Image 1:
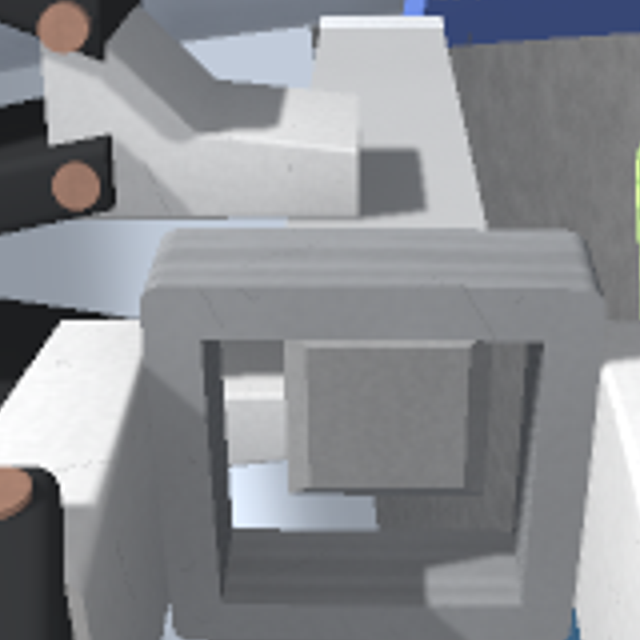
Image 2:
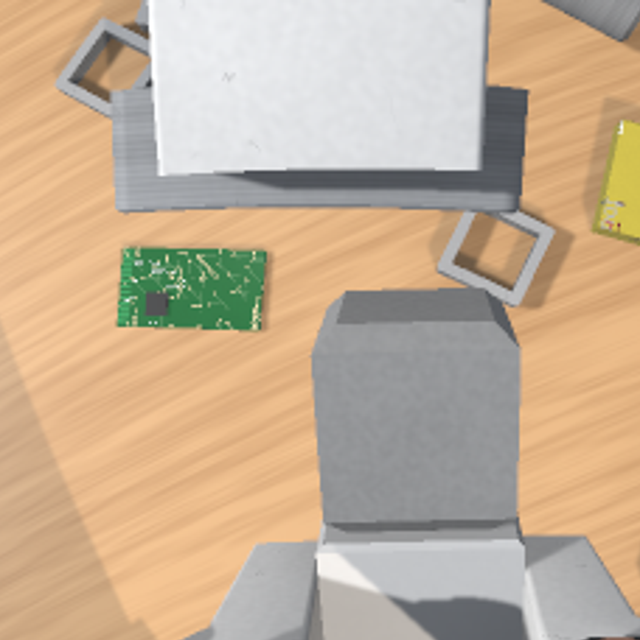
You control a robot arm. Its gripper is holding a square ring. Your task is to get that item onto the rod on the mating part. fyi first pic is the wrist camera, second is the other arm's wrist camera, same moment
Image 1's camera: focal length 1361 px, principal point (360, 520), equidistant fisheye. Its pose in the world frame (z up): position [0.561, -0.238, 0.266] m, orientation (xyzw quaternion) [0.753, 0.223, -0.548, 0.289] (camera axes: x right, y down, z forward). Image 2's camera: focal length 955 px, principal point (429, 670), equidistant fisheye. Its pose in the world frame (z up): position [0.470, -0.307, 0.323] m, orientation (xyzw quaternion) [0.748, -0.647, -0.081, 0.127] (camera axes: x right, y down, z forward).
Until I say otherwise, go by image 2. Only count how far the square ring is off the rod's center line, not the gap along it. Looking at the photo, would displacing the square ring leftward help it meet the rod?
No
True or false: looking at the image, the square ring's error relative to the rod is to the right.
False
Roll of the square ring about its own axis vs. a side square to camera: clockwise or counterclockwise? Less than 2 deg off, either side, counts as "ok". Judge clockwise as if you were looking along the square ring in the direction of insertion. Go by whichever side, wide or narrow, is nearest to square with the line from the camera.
clockwise
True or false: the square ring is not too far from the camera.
True
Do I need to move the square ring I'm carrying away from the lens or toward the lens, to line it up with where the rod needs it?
I need to move it away from the lens.
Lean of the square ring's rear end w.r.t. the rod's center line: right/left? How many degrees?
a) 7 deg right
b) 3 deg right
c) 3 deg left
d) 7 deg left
b
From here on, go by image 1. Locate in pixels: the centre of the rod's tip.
(387, 419)
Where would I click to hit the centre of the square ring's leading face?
(373, 410)
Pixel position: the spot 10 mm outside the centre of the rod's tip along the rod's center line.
(388, 482)
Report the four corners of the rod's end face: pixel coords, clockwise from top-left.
(306, 347), (469, 348), (463, 487), (309, 487)
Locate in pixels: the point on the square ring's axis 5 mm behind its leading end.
(372, 447)
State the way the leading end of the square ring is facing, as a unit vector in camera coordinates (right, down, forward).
[0.02, -0.59, 0.81]
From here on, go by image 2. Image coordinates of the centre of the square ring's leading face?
(329, 185)
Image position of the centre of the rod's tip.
(414, 304)
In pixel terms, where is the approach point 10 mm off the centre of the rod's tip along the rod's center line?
(412, 195)
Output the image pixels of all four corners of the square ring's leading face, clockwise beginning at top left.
(110, 214), (195, 171), (490, 174), (522, 215)
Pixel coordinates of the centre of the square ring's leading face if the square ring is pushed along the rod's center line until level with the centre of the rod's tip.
(335, 309)
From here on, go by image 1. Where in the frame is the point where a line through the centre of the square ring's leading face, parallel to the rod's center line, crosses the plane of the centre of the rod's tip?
(373, 343)
